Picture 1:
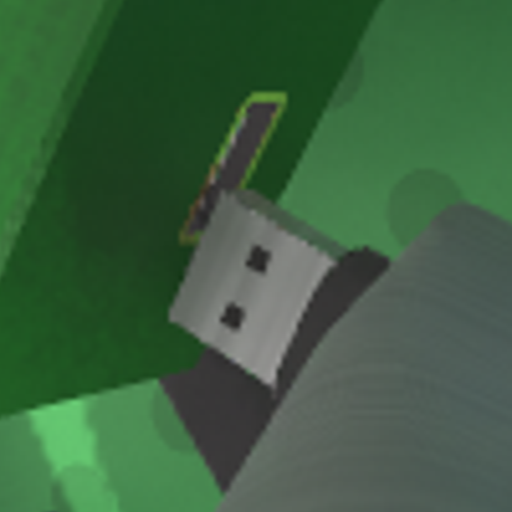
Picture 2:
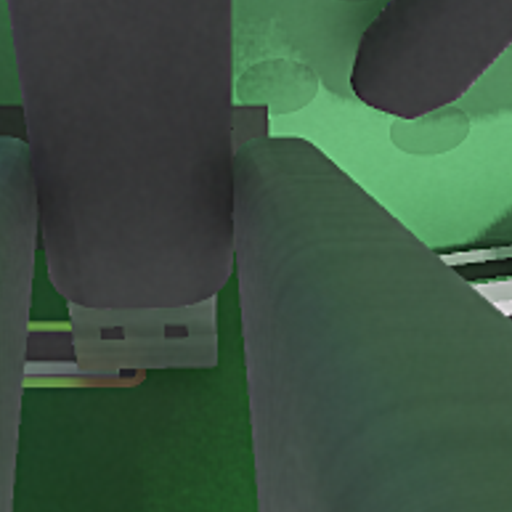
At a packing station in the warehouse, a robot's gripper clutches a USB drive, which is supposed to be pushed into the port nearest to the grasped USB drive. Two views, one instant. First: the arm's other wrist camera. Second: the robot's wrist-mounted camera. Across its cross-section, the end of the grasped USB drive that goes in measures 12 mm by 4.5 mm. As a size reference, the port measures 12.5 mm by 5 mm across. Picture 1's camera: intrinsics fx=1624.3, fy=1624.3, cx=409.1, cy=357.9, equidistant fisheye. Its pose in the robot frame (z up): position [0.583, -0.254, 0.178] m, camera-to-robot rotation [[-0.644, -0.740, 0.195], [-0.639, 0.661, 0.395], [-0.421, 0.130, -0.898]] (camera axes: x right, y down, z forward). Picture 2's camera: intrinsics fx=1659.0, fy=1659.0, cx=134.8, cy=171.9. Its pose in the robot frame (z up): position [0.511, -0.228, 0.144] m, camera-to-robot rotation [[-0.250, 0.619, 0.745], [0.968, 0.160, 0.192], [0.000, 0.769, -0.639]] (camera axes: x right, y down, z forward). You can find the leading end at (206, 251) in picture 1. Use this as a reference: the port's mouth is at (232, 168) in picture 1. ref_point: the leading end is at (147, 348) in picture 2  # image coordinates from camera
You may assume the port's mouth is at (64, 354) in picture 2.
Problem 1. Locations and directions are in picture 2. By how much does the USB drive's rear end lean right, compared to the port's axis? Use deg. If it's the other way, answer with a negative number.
-3
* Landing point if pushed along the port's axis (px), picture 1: (194, 242)
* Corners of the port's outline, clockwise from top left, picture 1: (249, 100), (281, 101), (216, 231), (184, 235)
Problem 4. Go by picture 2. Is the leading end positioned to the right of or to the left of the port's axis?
Right
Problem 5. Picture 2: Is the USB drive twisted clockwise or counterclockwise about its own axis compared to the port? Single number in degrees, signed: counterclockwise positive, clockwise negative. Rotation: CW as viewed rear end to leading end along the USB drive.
0
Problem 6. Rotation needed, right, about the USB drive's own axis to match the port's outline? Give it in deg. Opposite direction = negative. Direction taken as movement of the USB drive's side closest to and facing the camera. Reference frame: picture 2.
0
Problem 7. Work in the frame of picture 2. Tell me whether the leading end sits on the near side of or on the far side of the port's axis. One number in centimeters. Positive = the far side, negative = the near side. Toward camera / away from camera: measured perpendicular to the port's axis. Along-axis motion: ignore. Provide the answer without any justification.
-0.05
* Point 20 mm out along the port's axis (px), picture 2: (55, 211)
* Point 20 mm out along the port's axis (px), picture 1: (425, 300)
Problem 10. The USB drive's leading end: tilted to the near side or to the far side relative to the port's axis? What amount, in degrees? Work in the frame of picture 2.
0°
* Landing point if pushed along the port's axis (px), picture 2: (146, 357)
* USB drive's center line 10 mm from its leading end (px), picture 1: (301, 312)
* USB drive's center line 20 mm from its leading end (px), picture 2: (135, 202)
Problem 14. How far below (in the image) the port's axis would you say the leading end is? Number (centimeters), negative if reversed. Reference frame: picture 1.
0.69
